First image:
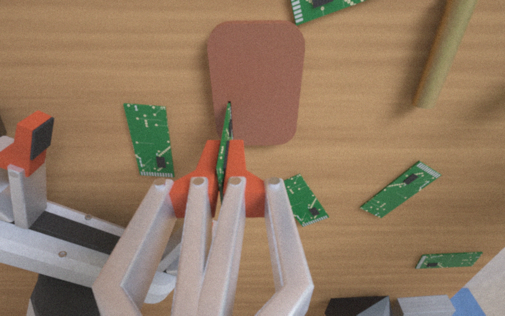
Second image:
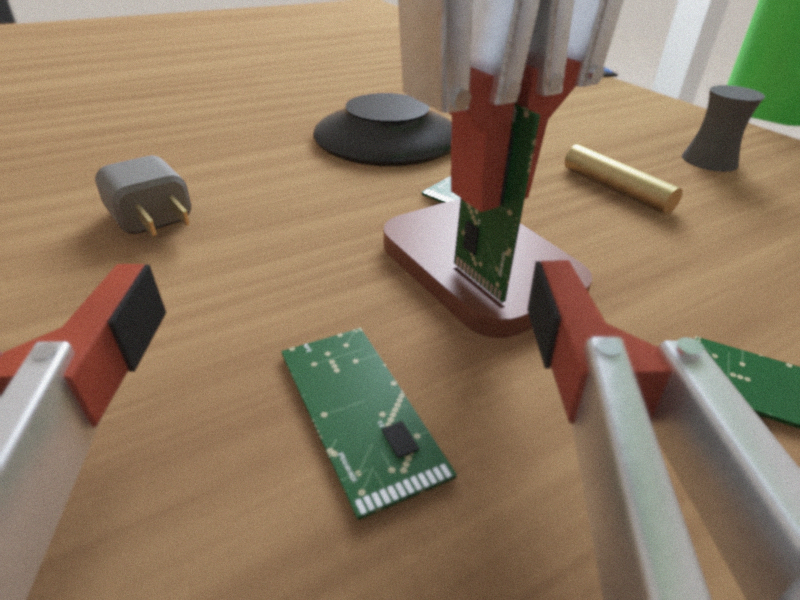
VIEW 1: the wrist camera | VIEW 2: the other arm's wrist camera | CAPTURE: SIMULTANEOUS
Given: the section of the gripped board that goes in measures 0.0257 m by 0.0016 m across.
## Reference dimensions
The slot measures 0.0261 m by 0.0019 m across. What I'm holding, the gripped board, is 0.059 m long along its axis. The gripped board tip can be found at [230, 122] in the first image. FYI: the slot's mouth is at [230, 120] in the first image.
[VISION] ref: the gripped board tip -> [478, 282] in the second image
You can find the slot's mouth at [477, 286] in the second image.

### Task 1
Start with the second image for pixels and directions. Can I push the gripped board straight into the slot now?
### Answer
Yes. It's lined up and straight, so push it straight in.
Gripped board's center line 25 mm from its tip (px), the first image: [227, 145]
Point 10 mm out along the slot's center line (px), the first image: [229, 129]
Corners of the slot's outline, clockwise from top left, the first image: [227, 101], [230, 101], [233, 138], [230, 138]
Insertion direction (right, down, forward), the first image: [0.00, -0.61, 0.79]
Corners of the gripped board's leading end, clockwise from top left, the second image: [453, 263], [457, 262], [505, 302], [501, 303]
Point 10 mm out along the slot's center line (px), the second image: [481, 261]
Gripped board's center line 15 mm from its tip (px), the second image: [483, 243]
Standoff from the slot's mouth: 1.9 mm
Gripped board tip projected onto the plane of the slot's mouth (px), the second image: [477, 286]
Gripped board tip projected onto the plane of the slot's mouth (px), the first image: [230, 120]
